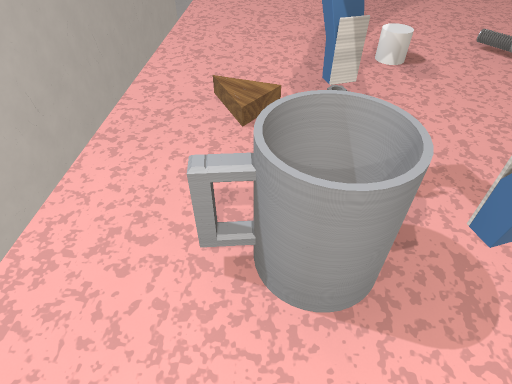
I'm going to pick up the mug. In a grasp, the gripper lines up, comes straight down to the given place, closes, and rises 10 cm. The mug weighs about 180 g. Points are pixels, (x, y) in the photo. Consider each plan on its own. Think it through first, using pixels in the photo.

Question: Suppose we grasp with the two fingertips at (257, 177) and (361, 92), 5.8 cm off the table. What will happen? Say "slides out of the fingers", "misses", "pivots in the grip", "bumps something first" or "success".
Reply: Way in: a finger hits the mug at (260, 134).
Answer: bumps something first

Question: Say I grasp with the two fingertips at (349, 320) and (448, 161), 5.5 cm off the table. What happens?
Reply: Way in: clear.
The fingers overlap it by 2.7 cm from their tips.
They only catch its edge, so the first finger pushes it aside.
Answer: A finger catches its edge, and pushes it aside.

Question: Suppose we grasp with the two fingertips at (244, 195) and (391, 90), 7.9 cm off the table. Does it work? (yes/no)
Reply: Way in: clear.
The fingers overlap it by 0.4 cm from their tips.
Width at the pads: 6.8 cm
Once gripped, the pads press on it head-on.
Weight: about 180 g
Center of mass: (311, 212), 0.4 cm horizontally from the middle of where it's gripped
The pads can hold that.
Answer: yes
